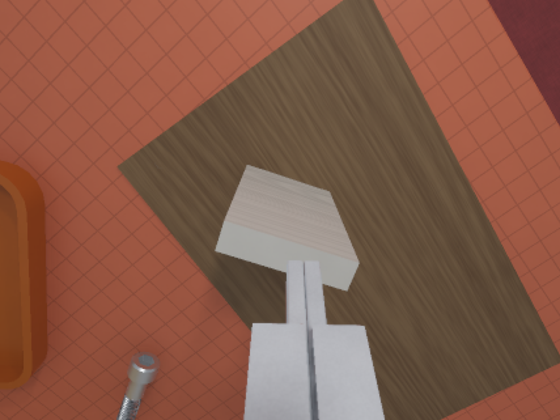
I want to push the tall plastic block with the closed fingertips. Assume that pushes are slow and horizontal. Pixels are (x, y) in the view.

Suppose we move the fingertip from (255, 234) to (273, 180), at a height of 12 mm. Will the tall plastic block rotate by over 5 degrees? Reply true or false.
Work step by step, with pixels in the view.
In the view, it goes mostly up.
The center of mass is at (286, 214). Projected to the push's height, it's at (285, 191).
The push's line passes left of the center of mass.
Pushing up, left of the center of mass, turns it clockwise.
Answer: true
